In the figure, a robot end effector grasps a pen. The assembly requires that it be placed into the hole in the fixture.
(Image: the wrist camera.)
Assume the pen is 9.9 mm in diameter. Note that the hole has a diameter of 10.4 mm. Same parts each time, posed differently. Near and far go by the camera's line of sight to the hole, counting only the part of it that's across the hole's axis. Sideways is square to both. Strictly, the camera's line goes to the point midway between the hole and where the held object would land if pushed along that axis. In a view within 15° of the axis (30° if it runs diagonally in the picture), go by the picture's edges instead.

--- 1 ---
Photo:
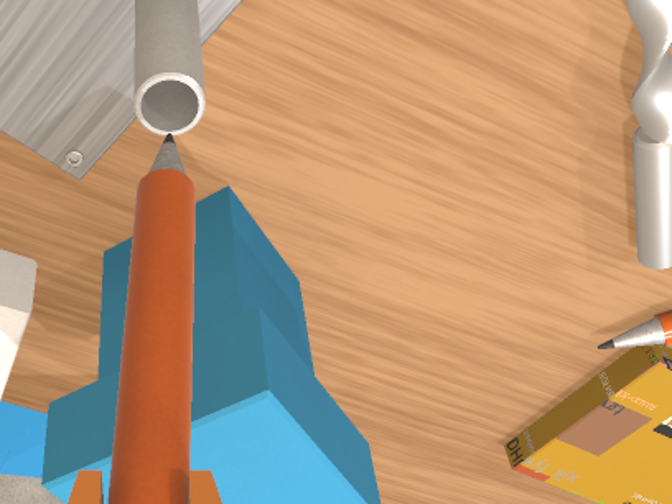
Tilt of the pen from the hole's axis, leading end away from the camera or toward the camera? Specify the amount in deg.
1° away
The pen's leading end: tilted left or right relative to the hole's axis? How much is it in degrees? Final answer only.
3° right
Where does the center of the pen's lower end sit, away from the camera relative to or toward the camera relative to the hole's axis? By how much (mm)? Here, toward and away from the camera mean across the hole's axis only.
4 mm away
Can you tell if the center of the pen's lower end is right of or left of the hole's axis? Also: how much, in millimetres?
0 mm

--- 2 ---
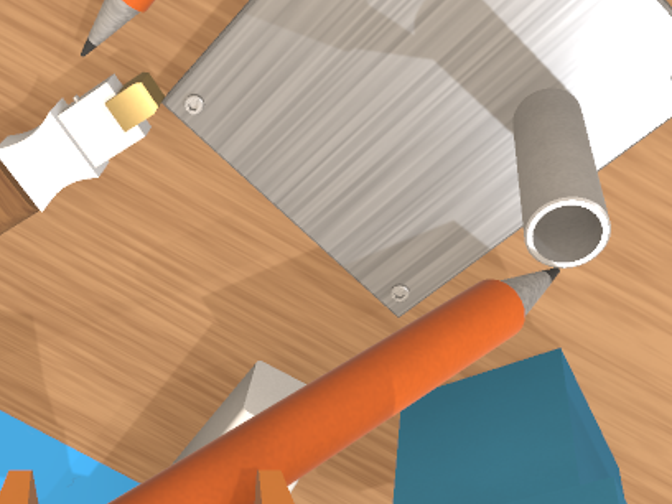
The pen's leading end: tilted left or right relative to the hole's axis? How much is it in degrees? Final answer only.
32° right
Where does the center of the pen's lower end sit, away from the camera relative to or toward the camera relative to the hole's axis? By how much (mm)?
6 mm away
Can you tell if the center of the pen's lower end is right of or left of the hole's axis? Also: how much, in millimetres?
2 mm left

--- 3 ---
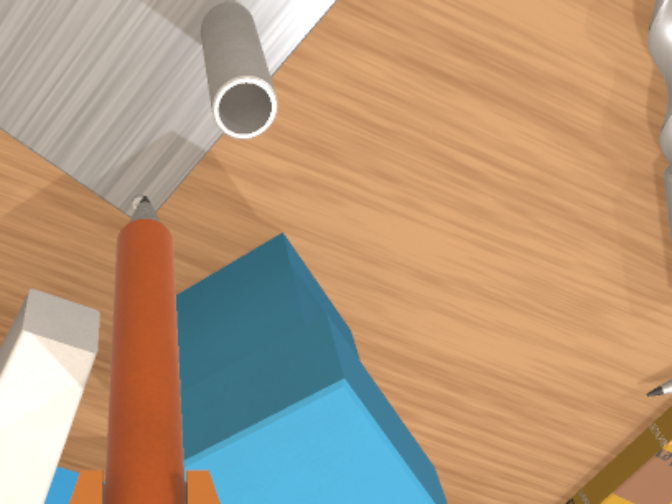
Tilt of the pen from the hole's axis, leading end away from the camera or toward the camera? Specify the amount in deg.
0°
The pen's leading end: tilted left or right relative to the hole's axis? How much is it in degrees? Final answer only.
0°
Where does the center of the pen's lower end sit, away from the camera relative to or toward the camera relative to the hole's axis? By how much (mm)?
9 mm away
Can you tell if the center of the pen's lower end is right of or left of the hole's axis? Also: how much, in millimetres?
21 mm left

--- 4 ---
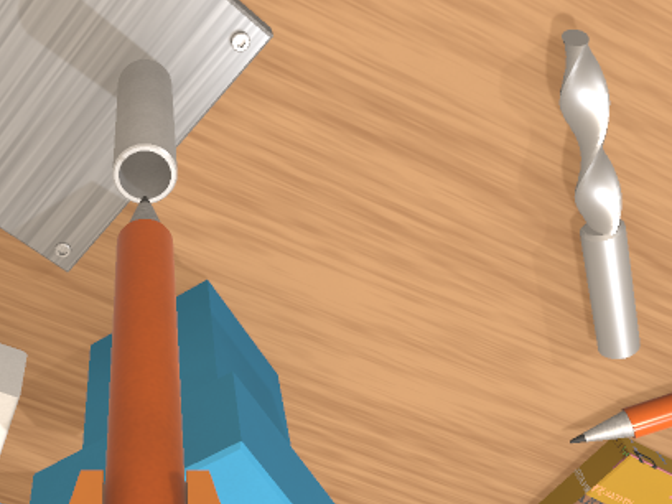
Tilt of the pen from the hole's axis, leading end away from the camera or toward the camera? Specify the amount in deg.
0°
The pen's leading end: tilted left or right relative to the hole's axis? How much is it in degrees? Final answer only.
0°
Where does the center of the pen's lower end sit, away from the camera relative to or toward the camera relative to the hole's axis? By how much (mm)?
0 mm
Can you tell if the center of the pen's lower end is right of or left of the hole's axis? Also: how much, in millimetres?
0 mm

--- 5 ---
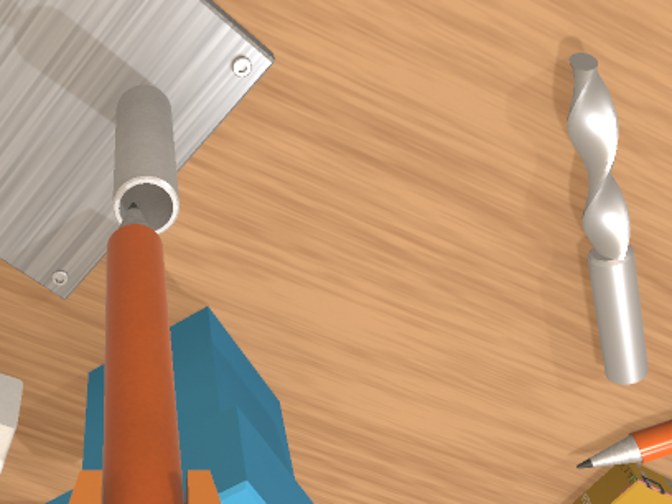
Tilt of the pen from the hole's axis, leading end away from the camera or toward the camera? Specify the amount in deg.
1° away
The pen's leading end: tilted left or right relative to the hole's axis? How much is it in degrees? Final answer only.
1° left
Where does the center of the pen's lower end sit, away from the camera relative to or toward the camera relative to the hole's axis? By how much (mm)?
1 mm toward
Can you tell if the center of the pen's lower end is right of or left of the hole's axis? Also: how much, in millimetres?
2 mm left

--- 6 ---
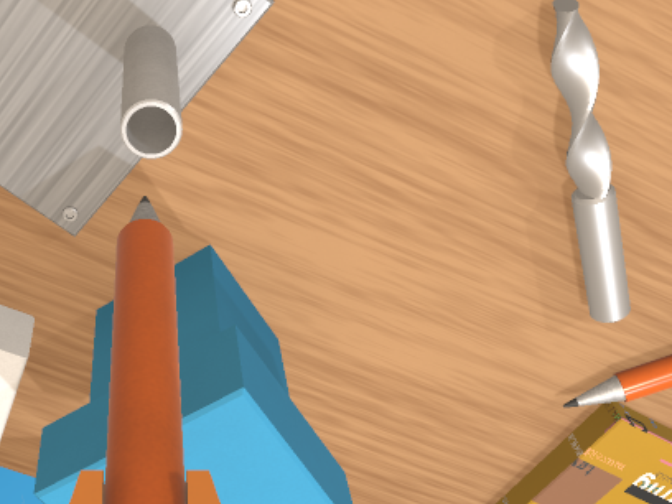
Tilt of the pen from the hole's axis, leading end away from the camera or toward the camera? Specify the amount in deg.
0°
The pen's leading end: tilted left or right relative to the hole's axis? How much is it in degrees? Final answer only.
0°
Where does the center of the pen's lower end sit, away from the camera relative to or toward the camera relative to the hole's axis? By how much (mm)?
4 mm away
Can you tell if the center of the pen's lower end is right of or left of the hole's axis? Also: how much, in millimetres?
1 mm left

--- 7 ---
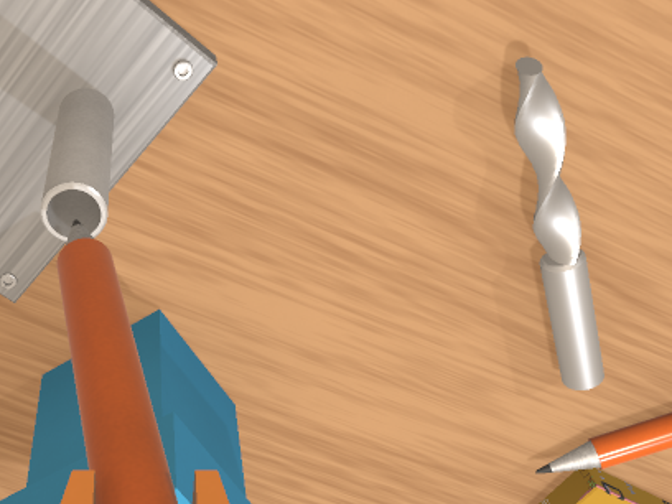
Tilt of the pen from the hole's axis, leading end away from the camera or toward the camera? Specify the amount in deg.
5° away
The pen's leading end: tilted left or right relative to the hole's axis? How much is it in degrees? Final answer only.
8° left
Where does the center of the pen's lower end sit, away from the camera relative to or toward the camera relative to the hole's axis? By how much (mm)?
1 mm away
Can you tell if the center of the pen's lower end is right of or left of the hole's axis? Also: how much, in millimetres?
1 mm right
